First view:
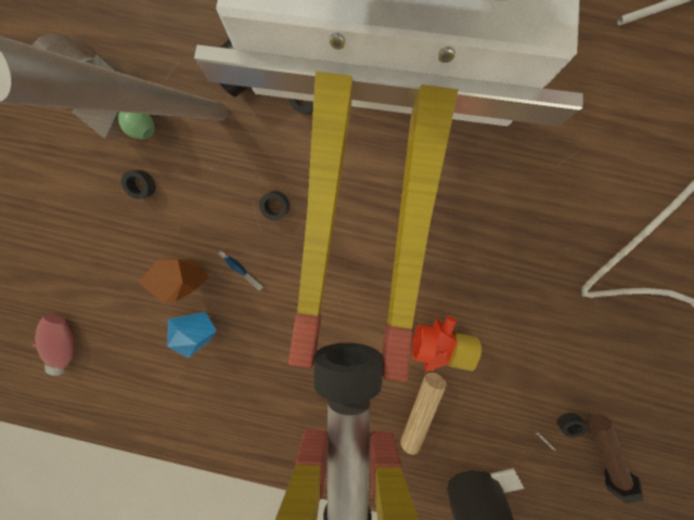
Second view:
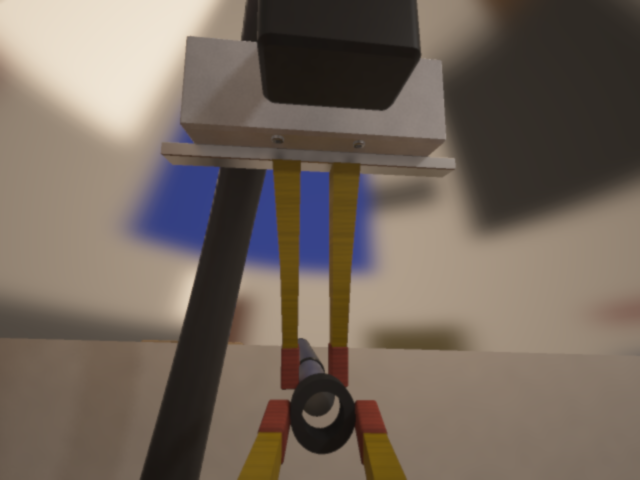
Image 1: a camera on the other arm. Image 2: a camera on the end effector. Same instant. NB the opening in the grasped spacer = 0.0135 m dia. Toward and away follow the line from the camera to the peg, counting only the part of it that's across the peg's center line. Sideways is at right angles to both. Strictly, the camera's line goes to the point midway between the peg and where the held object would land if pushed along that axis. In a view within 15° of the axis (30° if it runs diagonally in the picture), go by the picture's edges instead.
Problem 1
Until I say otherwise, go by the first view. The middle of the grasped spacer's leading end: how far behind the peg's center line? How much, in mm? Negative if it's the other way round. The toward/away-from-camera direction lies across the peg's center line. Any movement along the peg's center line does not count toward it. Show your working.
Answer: The first view: leading end at (347, 384), peg at (349, 402)
The second view: leading end at (320, 405), peg at (317, 396)
Let g be the gap along the axis, d the offset away from the first view's camera, and s the offset to the right in the first view
s ≈ -0.5 mm
In the first view it looks 5.0 mm out along the axis: 0.85 g + 0.53 d = 5.0
In the second view it looks 2.9 mm out along the axis: 0.28 g + 0.9 d - 0.33 s = 2.9
Solving: g = 4.9 mm, d = 1.5 mm
=> +1.5
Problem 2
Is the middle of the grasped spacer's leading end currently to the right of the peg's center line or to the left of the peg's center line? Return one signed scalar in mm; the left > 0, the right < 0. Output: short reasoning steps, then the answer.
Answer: Leading end at (347, 384), peg at (349, 402)
Gap along the axis ≈ 4.9 mm
Pushed straight on, it lands at (347, 399)
Its miss has a component of 1.8 px to the left
Scale that way ≈ 3.21 px/mm
Offset = 1.8 / 3.21 = 0.6 mm
=> +0.6
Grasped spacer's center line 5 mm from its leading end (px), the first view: (348, 369)
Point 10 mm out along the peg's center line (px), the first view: (349, 371)
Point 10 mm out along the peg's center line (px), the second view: (320, 405)
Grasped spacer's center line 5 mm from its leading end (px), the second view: (322, 410)
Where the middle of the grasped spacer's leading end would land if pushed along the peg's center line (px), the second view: (318, 401)
